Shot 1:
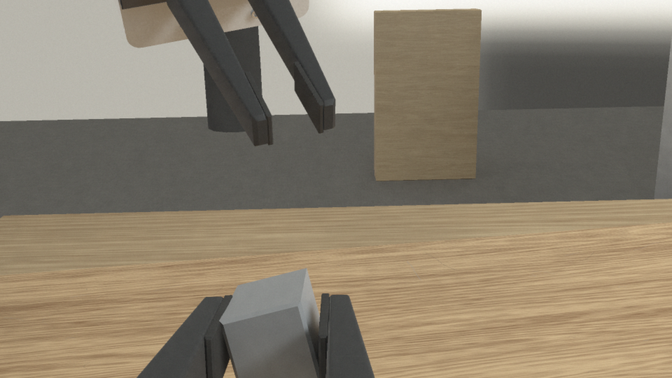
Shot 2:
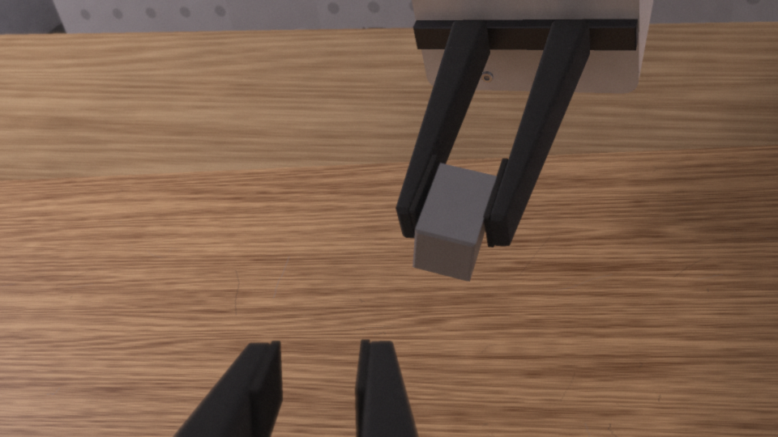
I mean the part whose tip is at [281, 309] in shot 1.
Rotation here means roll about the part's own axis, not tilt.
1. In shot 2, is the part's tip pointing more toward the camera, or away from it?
toward
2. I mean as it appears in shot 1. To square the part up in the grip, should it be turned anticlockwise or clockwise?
clockwise
